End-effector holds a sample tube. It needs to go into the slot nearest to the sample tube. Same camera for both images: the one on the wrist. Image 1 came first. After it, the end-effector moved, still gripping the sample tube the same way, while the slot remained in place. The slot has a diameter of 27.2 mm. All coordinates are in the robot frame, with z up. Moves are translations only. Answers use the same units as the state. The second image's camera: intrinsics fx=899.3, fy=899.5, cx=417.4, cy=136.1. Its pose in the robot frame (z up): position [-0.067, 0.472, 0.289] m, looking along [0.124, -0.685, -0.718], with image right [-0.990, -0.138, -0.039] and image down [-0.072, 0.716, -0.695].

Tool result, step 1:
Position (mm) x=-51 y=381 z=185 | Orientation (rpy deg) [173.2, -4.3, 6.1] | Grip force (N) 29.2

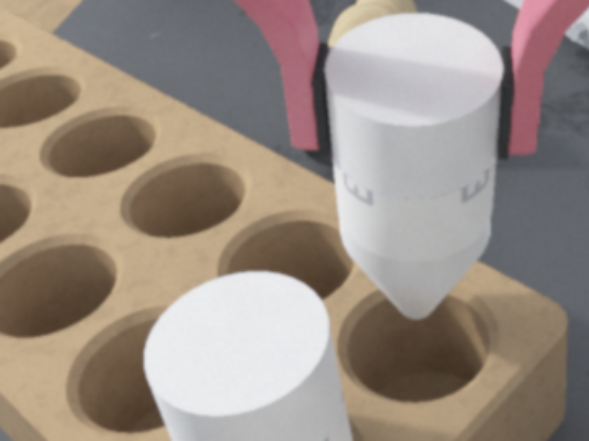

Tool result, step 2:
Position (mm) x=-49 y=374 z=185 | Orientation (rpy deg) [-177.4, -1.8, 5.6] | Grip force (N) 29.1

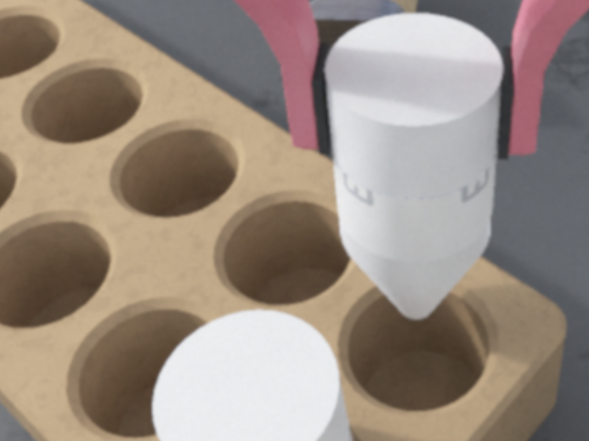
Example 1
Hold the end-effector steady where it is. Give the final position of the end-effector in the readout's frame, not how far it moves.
x=-49 y=374 z=185
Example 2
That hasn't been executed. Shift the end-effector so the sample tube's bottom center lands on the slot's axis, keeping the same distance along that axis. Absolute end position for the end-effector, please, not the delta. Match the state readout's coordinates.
x=-50 y=381 z=185
